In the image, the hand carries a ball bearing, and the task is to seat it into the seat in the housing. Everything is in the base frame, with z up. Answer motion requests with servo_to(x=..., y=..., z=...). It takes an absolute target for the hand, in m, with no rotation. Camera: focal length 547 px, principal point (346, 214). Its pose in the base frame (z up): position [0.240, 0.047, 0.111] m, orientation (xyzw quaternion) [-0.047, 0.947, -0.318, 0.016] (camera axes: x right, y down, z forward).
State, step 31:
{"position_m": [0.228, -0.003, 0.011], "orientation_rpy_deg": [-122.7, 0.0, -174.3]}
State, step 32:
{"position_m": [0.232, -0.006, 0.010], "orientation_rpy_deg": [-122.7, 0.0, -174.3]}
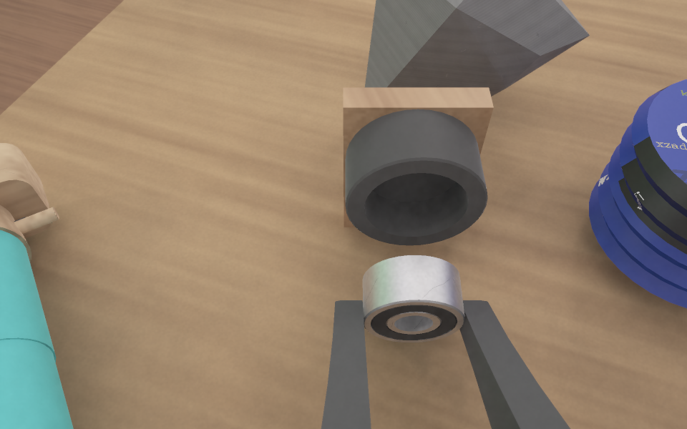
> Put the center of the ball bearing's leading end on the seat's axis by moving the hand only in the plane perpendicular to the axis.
servo_to(x=0.231, y=-0.006, z=0.021)
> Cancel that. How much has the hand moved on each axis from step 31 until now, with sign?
[0.004, -0.003, -0.001]
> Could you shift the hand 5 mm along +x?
servo_to(x=0.237, y=-0.006, z=0.010)
